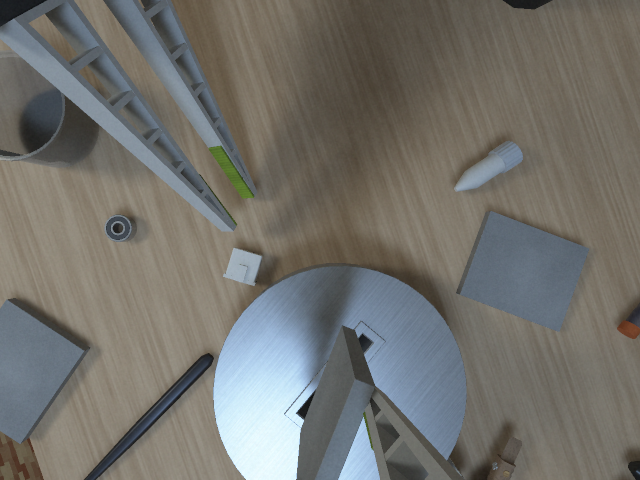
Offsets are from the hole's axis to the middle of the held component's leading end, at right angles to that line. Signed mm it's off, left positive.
4.0 mm
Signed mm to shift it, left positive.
-4.0 mm
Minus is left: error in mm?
-4.0 mm
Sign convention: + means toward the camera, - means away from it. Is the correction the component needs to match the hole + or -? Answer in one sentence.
The correction is -.
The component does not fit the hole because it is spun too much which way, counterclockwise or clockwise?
counterclockwise
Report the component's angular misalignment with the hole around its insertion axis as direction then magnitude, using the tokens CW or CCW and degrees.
CCW 19
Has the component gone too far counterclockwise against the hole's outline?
Yes
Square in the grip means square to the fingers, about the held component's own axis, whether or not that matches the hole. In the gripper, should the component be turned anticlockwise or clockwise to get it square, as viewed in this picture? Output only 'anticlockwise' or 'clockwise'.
clockwise
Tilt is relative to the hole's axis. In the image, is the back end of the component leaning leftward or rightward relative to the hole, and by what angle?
Leftward, 2°
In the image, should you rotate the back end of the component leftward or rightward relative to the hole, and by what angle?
Rightward, 2°
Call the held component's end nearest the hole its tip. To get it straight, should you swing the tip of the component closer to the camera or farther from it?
farther
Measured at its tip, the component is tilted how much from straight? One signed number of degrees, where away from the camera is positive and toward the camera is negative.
-2°
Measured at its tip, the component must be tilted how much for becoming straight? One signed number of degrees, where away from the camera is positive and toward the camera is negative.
+2°
